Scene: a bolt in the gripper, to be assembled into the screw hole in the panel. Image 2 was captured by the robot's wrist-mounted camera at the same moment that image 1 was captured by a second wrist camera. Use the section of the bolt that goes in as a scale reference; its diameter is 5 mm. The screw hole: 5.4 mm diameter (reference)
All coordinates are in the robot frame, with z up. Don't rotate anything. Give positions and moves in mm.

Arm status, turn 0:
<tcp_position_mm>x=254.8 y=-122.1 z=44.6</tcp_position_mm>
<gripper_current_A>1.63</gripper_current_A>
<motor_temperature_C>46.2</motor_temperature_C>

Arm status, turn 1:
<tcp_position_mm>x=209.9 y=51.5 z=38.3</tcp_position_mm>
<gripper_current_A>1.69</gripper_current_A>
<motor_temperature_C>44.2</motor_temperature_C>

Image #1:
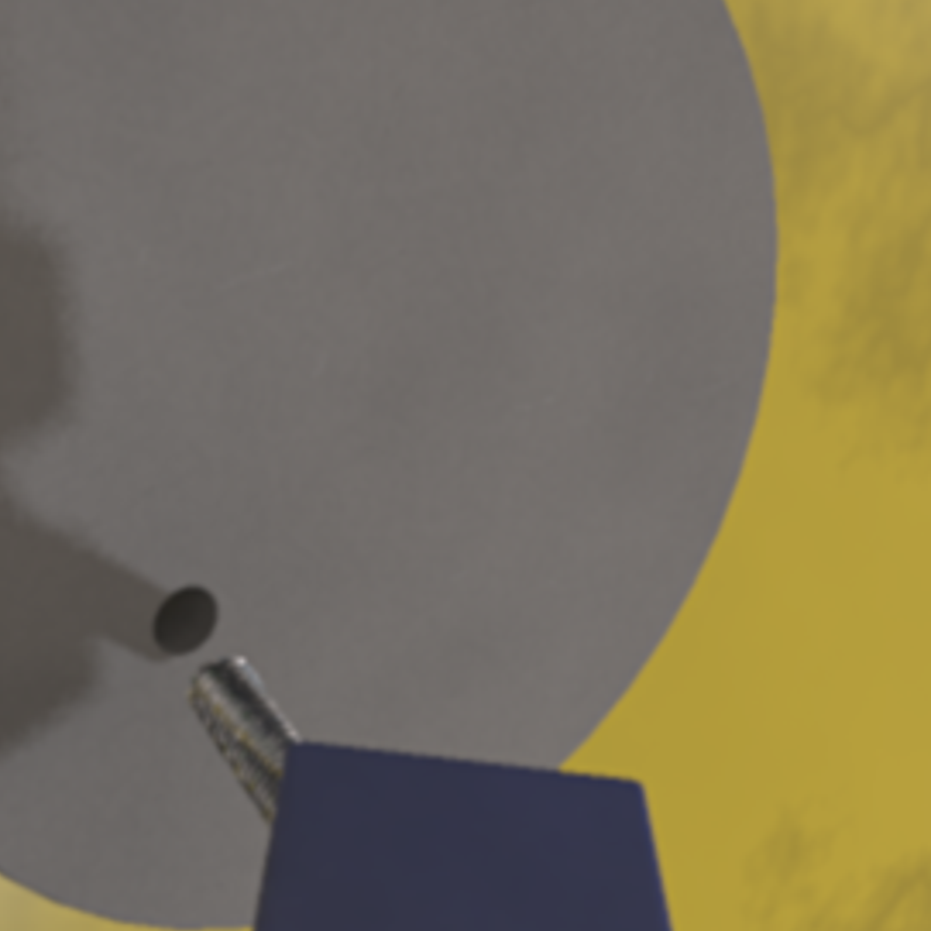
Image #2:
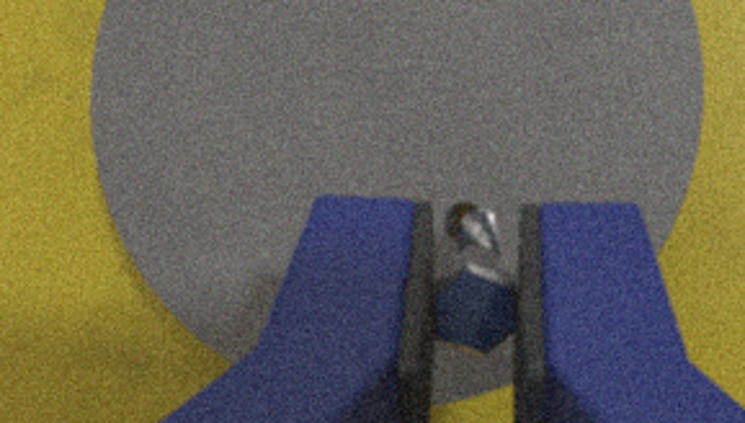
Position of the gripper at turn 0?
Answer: x=254.8 y=-122.1 z=44.6
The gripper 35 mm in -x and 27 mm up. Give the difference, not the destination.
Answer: x=-35.0 y=0.0 z=27.0
